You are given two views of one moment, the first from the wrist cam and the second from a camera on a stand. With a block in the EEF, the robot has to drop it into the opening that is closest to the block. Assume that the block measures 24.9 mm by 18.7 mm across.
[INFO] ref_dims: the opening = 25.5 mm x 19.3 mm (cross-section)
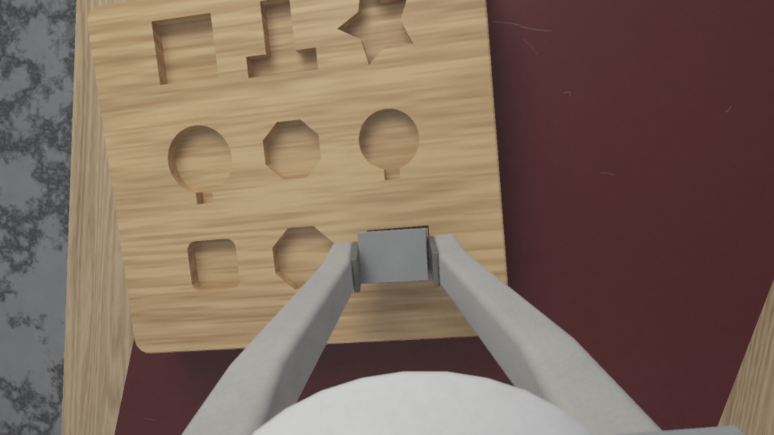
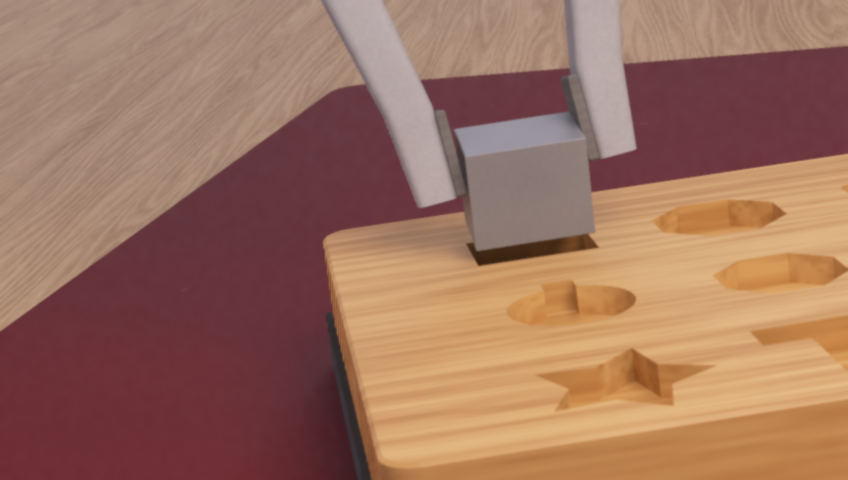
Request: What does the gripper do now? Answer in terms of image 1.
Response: Swing the block's back end 6° toward the bottom of the picture, pivoting on its leading end. Then guide it straight in.
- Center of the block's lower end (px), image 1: (398, 252)
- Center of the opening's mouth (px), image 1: (399, 251)
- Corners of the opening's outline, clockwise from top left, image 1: (366, 230), (428, 225), (432, 271), (371, 276)
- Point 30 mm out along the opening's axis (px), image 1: (390, 265)
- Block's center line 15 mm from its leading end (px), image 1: (394, 255)
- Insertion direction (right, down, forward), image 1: [0.12, -0.11, 0.99]
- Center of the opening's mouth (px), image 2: (531, 245)
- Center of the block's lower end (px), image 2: (529, 226)
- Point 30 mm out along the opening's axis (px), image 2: (515, 106)
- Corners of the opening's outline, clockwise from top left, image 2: (465, 243), (581, 225), (599, 247), (478, 266)
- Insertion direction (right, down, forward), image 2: [0.13, 0.96, 0.26]
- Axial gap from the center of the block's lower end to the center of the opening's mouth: 4 mm
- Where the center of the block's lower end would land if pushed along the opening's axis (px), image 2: (531, 245)
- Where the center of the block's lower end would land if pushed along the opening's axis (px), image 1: (399, 251)
